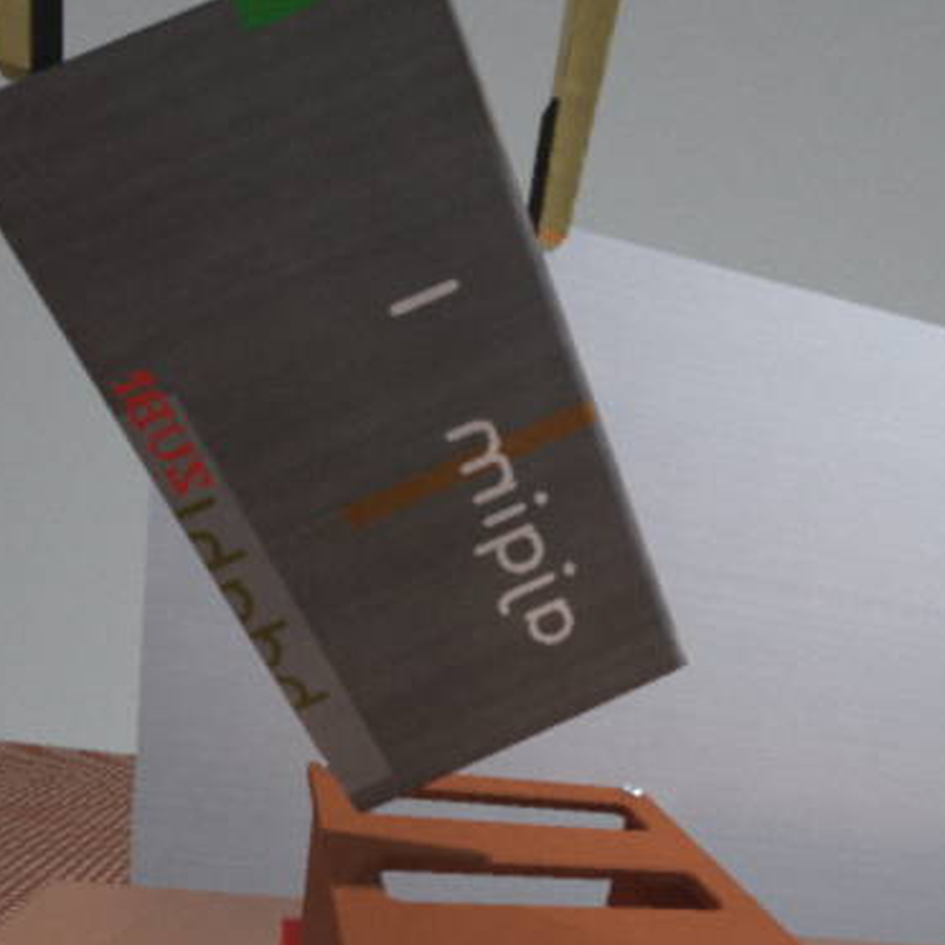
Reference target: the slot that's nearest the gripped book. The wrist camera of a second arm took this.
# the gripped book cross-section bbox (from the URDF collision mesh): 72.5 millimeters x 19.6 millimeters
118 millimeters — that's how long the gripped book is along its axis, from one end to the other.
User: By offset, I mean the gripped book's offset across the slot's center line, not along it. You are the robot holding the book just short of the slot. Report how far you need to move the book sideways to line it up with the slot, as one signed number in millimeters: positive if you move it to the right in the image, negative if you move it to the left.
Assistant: +14.4 mm
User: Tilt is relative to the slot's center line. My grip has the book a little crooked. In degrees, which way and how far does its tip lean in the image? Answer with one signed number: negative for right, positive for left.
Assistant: -32.2°
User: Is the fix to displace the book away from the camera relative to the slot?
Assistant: No
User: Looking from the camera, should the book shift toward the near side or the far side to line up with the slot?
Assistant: Near side
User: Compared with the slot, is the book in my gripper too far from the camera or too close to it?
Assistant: It's too far from the camera.
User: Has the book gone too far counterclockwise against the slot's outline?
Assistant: No
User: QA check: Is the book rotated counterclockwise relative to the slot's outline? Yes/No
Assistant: No
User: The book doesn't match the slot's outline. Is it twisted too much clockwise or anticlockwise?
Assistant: clockwise
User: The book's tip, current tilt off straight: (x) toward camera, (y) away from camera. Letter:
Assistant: y
